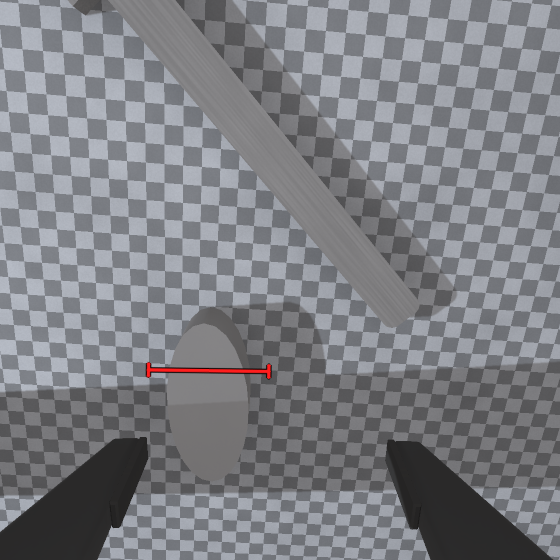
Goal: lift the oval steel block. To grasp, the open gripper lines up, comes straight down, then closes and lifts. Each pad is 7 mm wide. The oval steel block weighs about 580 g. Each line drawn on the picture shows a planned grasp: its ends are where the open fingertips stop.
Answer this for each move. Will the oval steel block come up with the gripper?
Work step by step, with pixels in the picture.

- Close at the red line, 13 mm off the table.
Open fingertips: (148, 369) and (268, 371)
Way in: clear.
The fingers overlap it by 10 mm from their tips.
Width at the pads: 40 mm
Once gripped, the pads press on it about 10° from head-on.
Weight: about 580 g
Center of mass: (211, 395), 17 mm horizontally from the middle of where it's gripped
The pads can hold that.
Answer: Yes.
